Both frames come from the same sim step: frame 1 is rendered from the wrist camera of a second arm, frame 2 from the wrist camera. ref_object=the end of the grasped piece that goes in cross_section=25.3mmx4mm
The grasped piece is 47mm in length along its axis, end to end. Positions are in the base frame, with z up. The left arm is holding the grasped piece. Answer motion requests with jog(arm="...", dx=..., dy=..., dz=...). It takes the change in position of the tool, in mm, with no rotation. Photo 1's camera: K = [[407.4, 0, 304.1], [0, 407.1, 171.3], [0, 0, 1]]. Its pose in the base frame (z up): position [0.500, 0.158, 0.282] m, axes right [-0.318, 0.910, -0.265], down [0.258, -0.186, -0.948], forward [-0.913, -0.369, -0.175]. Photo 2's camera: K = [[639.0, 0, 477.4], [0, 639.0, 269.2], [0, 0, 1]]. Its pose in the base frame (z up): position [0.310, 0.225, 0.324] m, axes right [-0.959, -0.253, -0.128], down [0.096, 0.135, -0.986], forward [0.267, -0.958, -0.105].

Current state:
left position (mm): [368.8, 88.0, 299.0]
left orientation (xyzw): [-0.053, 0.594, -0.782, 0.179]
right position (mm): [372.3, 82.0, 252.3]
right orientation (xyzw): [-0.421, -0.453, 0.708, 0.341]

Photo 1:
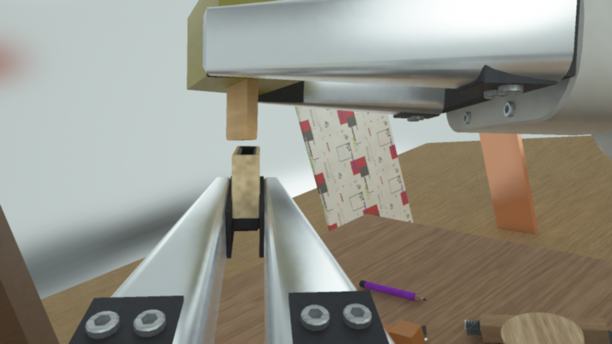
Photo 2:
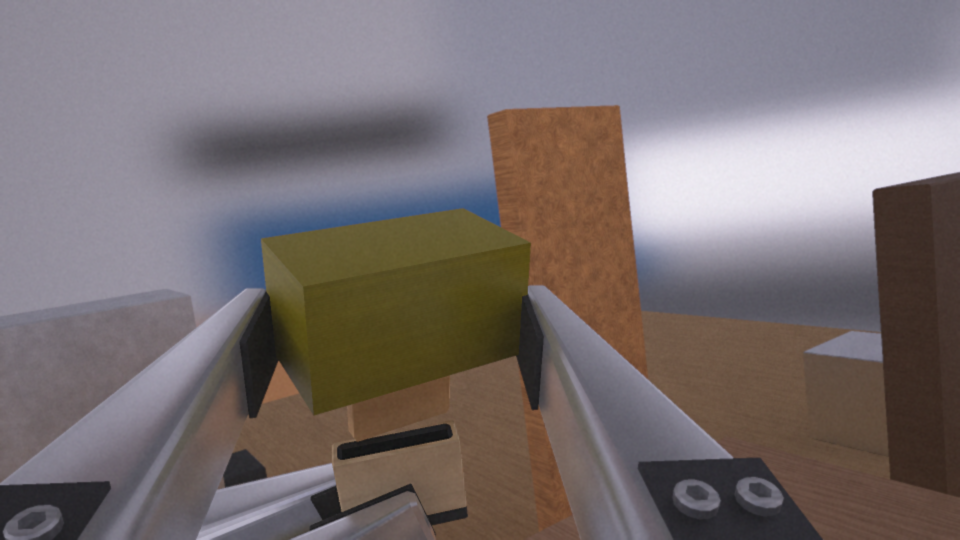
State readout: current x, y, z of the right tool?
[372.3, 82.0, 252.3]
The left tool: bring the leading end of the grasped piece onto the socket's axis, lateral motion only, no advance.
jog(arm="left", dx=0.8, dy=3.0, dz=-0.7)
